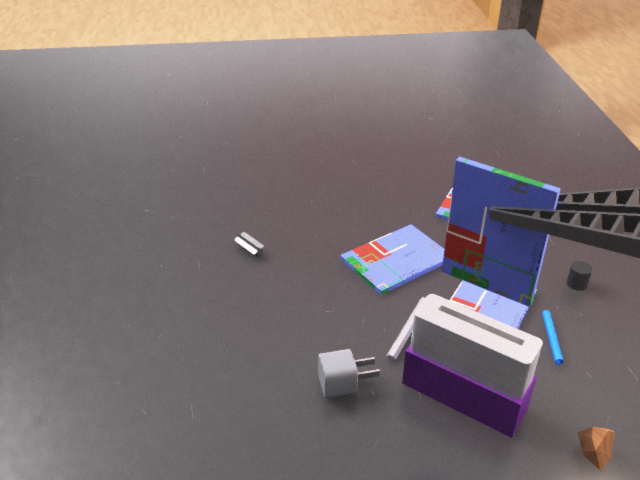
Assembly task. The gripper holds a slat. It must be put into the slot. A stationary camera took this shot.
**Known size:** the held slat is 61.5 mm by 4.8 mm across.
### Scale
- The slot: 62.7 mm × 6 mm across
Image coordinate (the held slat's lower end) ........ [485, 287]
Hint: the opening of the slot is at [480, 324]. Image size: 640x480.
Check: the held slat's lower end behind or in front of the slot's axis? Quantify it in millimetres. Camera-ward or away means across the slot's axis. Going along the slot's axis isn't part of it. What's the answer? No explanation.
7 mm in front
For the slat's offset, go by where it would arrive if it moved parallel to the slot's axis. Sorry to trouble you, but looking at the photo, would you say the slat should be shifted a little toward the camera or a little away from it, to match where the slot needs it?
away
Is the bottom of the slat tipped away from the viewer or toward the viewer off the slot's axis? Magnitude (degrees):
1° away
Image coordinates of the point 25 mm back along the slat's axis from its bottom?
[491, 257]
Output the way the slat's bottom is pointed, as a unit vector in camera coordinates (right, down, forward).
[0.01, 0.79, 0.61]
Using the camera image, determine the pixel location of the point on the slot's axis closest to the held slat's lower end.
[488, 280]
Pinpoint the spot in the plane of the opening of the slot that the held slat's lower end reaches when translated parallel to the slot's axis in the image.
[477, 331]
